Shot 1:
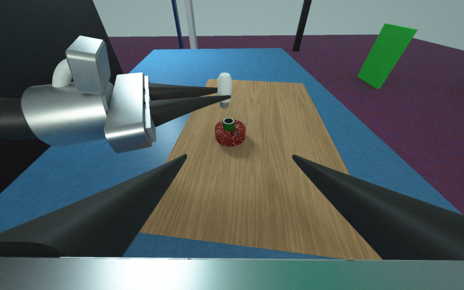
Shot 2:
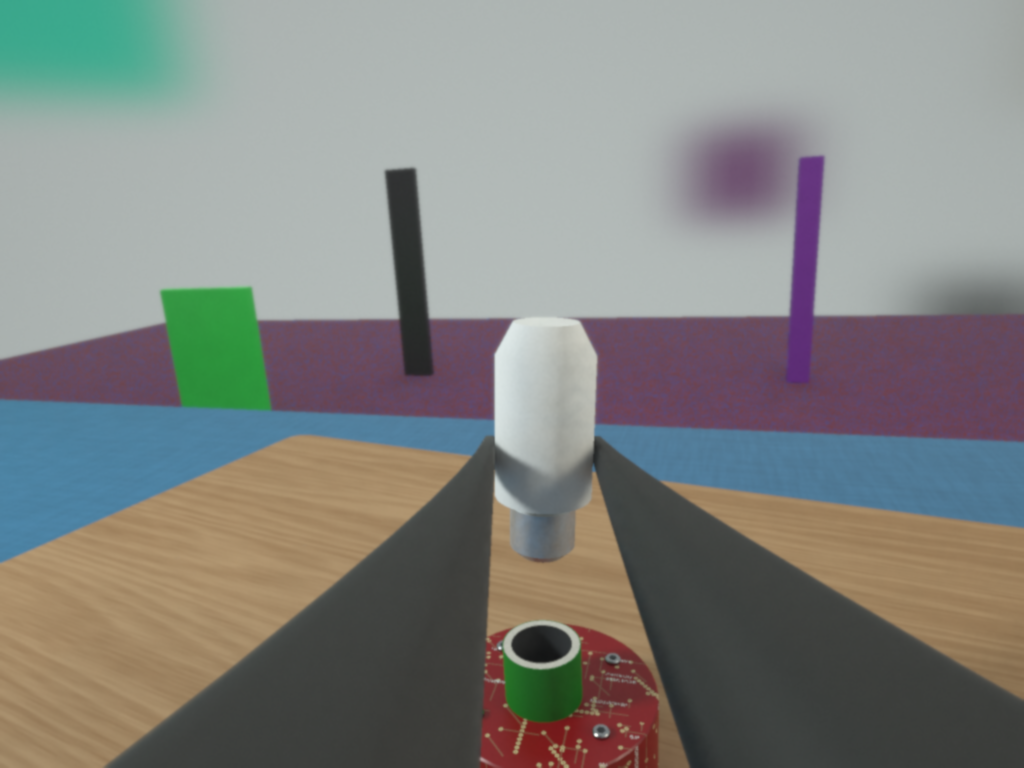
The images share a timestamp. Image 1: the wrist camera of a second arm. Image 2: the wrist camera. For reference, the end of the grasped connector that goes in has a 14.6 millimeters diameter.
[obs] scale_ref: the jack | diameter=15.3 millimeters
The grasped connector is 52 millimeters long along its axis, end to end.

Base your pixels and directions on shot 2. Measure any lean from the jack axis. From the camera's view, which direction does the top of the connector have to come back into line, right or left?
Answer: Left
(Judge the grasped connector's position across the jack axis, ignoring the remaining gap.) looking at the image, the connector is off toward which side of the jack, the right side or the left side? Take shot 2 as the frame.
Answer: the right side
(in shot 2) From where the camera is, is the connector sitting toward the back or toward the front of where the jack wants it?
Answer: front
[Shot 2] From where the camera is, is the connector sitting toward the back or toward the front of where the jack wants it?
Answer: front
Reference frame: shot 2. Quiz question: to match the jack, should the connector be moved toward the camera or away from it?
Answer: Away from it
